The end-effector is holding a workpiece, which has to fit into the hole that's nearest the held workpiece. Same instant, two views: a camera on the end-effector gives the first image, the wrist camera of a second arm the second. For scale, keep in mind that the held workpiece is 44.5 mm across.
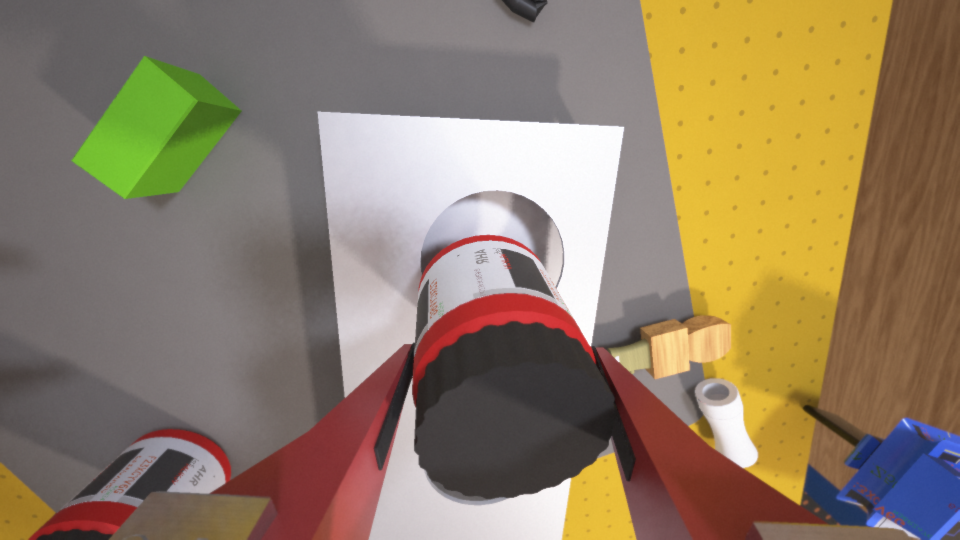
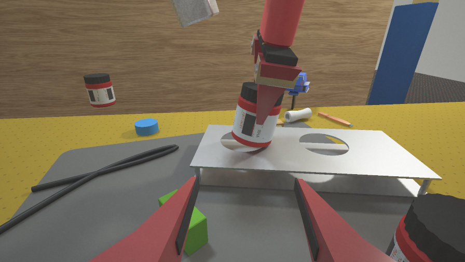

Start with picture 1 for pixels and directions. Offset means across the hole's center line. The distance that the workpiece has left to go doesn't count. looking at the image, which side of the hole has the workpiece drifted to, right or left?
left
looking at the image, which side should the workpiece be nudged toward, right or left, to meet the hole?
right
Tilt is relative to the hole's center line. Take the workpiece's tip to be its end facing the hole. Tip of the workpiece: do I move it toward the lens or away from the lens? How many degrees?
Away from the lens, 10.6°
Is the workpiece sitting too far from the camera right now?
Yes
